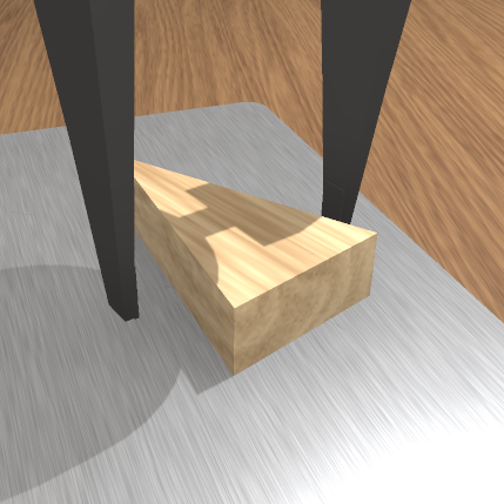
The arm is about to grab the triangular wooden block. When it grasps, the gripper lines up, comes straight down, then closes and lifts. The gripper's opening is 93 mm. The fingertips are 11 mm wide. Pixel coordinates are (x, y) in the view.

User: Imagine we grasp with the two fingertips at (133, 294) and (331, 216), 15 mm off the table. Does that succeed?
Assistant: Yes.
